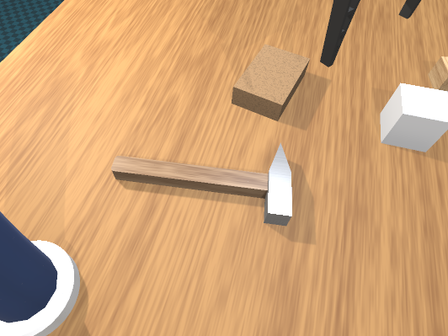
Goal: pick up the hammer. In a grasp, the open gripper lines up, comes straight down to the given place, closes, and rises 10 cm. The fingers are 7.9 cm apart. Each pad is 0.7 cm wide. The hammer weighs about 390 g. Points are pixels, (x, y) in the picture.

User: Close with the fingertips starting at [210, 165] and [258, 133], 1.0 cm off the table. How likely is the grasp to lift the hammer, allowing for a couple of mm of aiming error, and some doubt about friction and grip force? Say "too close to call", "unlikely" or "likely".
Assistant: unlikely
